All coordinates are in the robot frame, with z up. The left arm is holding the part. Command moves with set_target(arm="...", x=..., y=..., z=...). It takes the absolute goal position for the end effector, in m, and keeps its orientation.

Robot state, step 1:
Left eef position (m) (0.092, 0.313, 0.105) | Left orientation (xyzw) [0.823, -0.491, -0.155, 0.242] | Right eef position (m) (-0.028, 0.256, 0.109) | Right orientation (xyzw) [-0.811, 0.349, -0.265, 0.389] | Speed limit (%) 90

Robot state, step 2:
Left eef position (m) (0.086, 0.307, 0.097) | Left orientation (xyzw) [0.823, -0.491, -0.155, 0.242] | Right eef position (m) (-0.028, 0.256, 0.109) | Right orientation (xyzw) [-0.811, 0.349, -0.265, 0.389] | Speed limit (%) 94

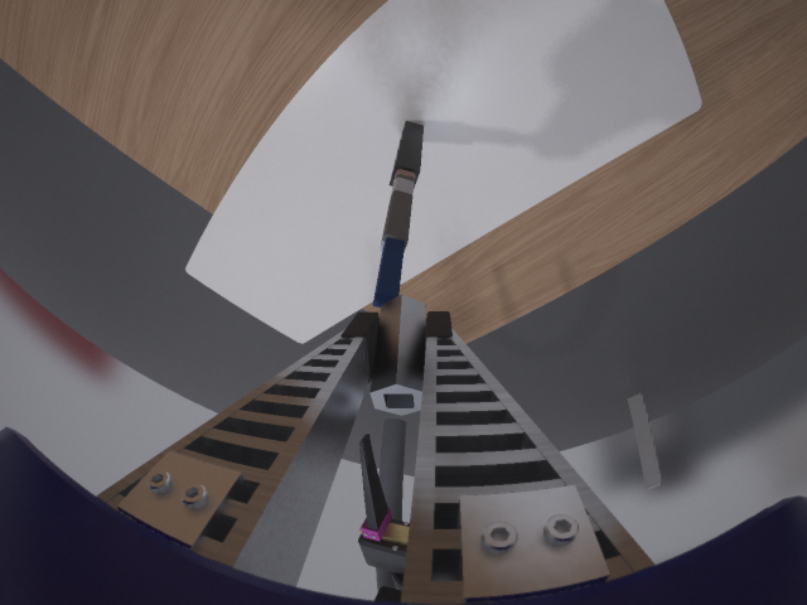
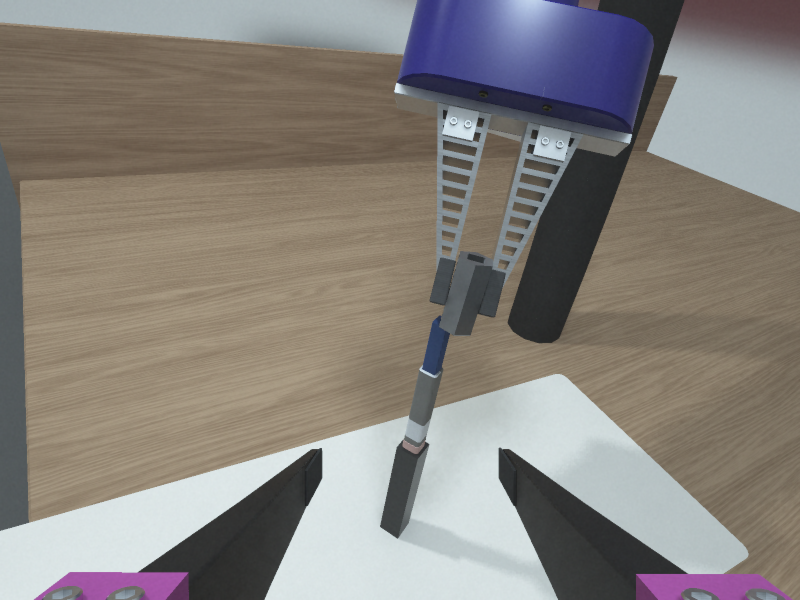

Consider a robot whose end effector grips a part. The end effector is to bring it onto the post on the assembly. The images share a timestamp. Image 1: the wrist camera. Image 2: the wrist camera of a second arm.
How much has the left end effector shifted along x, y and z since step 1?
(-0.006, -0.006, -0.008)
